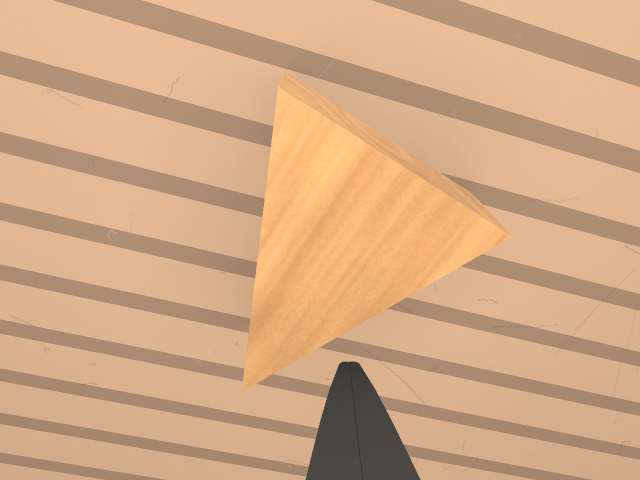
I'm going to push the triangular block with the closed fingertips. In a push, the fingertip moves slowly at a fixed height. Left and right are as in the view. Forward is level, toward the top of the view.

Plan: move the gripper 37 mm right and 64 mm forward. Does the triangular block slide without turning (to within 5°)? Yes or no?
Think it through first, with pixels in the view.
The push goes from (348, 365) to (514, 145).
In the view, it goes mostly up.
The center of mass is at (337, 228).
The push's line passes right of the center of mass.
Pushing up, right of the center of mass, turns it counterclockwise.
Answer: No
